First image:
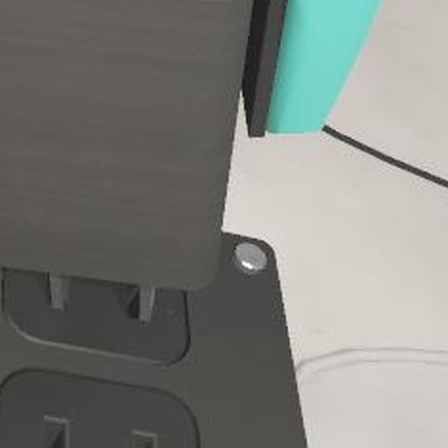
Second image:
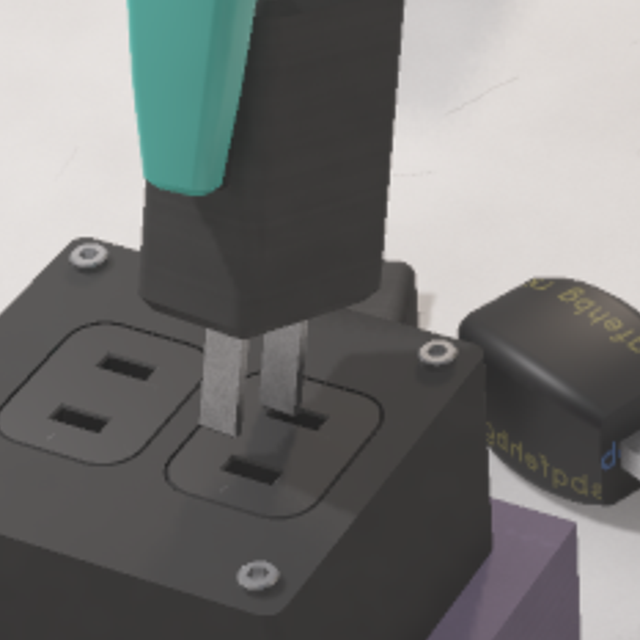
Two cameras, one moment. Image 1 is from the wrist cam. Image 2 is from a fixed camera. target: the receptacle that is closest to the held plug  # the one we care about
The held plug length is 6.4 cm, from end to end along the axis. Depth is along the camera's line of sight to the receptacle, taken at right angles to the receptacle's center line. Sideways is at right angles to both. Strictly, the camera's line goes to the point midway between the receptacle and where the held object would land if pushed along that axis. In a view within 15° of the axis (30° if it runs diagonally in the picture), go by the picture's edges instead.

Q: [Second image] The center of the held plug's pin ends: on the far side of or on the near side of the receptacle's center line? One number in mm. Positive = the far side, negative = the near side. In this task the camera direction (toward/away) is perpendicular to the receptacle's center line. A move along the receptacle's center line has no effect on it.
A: 2

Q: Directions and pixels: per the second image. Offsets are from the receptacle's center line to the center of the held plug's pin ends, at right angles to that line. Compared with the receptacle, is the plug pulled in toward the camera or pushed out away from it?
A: Pushed out

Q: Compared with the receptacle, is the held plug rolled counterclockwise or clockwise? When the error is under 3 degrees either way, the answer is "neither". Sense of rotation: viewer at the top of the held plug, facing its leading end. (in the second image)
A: Clockwise

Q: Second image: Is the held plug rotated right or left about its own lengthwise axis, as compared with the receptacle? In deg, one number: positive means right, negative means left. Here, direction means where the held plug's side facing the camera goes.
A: -11

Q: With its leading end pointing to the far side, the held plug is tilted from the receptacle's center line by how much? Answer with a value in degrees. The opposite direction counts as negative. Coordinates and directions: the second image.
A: -18

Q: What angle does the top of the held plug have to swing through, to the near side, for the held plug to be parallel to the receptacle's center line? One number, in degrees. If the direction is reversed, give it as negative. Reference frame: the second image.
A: 18

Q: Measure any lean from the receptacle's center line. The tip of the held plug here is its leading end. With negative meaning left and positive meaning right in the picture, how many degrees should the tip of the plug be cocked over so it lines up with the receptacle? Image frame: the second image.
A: 9°

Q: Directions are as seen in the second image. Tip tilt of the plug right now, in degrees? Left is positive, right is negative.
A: +9°

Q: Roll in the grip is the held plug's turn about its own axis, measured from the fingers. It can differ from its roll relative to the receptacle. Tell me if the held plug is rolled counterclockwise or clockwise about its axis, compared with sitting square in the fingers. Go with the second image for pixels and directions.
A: Clockwise
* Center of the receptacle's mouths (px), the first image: (97, 289)
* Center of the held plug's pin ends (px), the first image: (104, 298)
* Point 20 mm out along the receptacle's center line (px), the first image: (146, 202)
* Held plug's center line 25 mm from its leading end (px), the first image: (102, 182)
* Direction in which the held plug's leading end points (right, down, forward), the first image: [0.04, 0.58, 0.82]
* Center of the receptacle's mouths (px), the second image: (275, 442)
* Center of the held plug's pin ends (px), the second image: (250, 421)
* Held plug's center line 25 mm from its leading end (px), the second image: (263, 247)
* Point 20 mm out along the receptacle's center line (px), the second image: (265, 326)
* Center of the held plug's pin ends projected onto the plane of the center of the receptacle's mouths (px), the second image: (251, 436)
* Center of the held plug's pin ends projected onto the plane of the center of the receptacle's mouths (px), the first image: (98, 309)
